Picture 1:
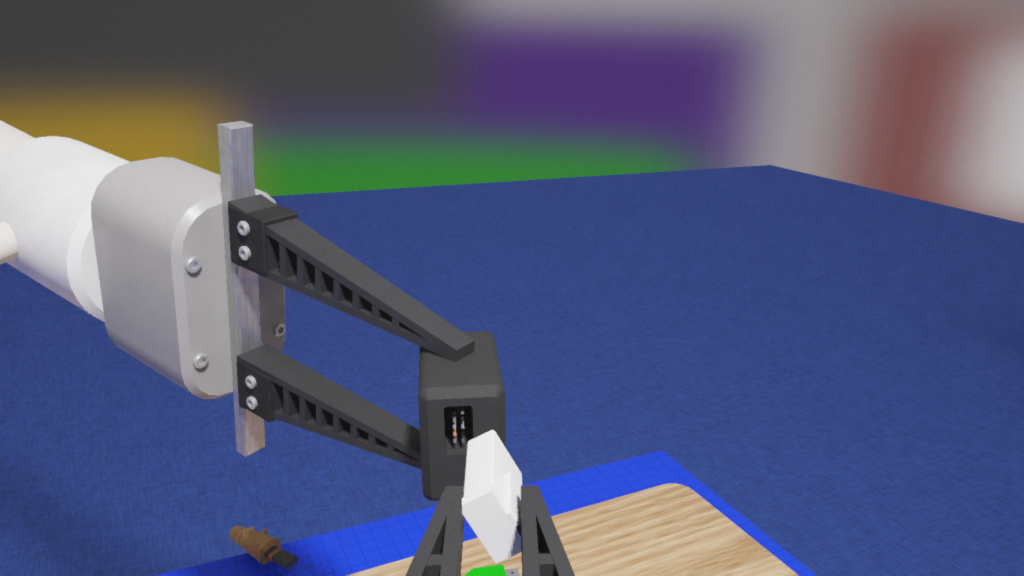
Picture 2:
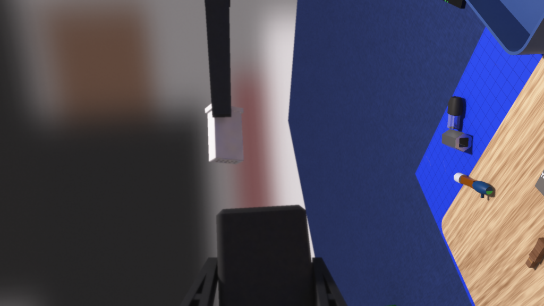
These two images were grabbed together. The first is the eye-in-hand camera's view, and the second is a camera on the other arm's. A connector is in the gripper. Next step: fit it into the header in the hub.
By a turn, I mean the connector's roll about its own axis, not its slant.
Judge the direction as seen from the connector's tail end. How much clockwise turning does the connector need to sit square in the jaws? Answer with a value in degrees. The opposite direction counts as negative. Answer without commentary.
28
